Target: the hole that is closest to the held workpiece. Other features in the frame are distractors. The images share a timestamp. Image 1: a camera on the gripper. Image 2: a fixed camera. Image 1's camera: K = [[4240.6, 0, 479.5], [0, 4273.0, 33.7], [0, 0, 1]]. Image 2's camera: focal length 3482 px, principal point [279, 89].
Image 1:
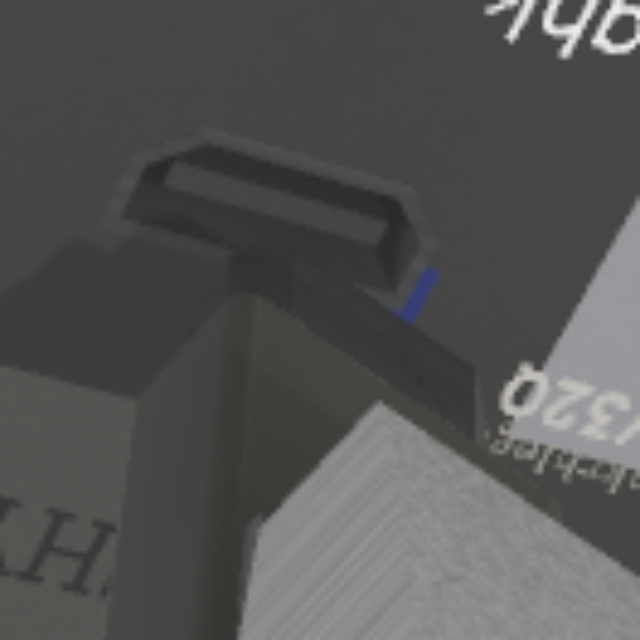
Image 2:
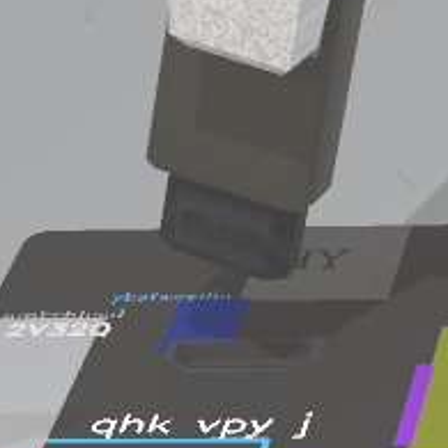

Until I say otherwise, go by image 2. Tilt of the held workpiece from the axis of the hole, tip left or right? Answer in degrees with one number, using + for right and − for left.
-15
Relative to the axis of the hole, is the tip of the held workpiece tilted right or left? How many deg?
Left, 15°
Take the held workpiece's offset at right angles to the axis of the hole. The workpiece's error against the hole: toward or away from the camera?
Toward
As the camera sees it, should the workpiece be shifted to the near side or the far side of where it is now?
the far side
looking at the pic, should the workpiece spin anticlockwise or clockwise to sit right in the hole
anticlockwise
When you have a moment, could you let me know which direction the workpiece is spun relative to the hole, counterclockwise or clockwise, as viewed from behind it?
Clockwise
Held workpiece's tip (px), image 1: [354, 338]
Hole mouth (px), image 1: [281, 213]
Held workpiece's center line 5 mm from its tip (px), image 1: [351, 401]
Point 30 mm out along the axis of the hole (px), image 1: [440, 624]
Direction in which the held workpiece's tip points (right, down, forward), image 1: [0.00, -0.46, 0.89]
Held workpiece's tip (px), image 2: [224, 257]
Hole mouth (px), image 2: [241, 355]
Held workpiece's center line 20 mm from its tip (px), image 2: [254, 76]
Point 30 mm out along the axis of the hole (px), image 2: [205, 87]
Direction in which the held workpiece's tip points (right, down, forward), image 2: [-0.15, 0.90, 0.41]
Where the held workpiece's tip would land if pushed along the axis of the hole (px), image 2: [238, 362]
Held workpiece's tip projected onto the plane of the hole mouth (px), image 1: [294, 188]
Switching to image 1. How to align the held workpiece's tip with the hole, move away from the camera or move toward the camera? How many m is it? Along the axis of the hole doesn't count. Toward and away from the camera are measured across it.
Away, 0.0010 m
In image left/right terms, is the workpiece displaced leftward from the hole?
No
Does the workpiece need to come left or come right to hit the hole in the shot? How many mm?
Left, 1.0 mm
